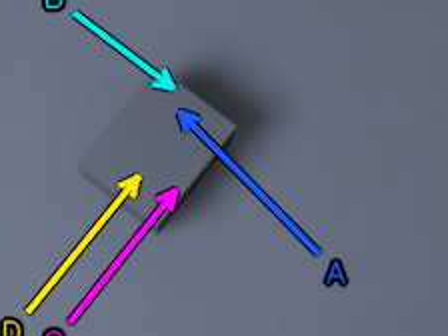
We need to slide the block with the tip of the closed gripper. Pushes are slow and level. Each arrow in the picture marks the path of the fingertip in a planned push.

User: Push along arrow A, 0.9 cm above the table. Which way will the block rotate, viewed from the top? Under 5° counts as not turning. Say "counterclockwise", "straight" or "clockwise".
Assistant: counterclockwise
